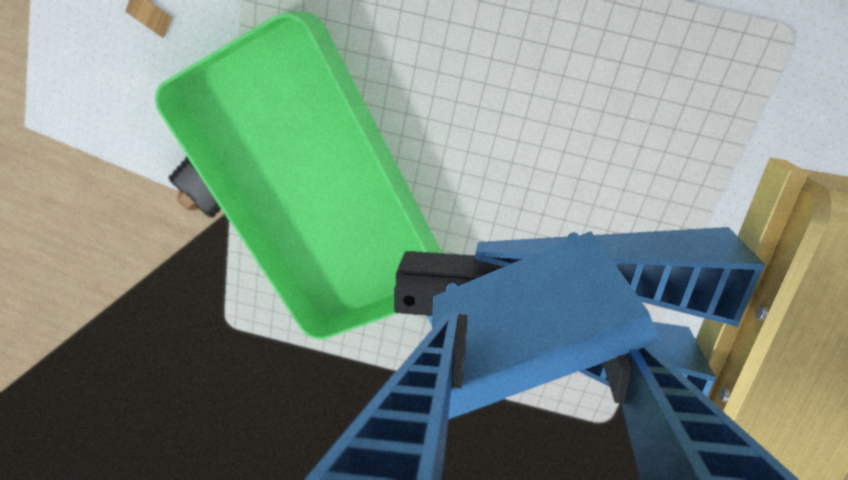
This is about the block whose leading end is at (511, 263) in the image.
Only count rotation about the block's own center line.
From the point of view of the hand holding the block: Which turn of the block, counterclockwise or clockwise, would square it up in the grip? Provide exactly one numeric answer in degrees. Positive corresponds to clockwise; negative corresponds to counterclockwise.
27
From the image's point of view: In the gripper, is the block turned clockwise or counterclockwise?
counterclockwise
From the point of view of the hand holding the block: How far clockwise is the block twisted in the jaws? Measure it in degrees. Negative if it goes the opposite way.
-27
